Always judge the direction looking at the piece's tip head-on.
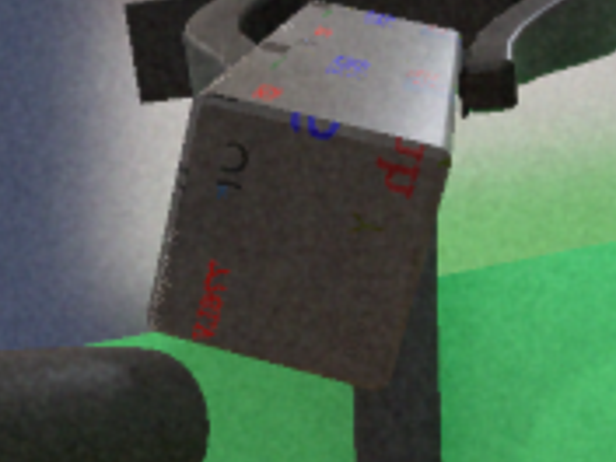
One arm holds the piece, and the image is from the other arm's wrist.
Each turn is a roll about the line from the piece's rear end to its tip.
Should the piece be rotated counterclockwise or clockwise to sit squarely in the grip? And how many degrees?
21° counterclockwise
